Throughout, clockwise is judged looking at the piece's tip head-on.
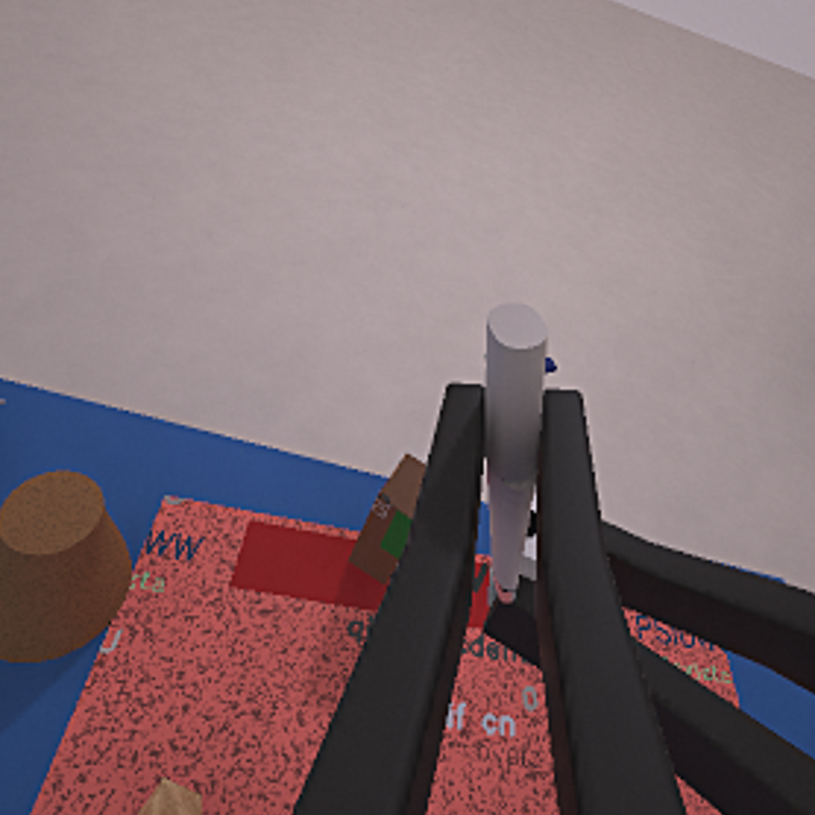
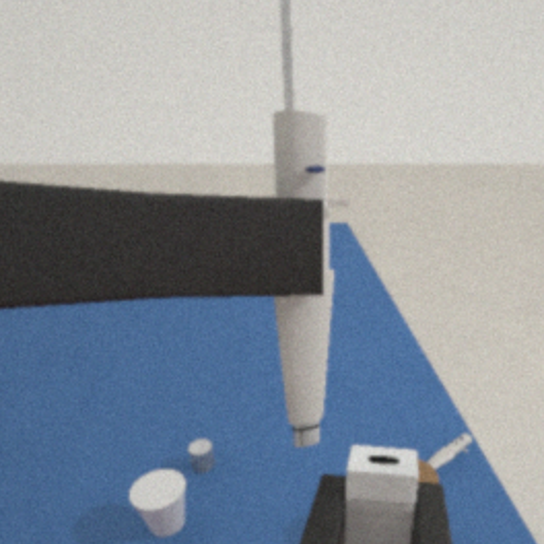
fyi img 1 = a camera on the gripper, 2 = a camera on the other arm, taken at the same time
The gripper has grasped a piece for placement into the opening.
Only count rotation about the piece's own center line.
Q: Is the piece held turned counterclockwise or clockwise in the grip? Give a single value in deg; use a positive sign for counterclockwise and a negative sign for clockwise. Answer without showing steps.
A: -24
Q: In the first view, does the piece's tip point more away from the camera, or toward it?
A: away
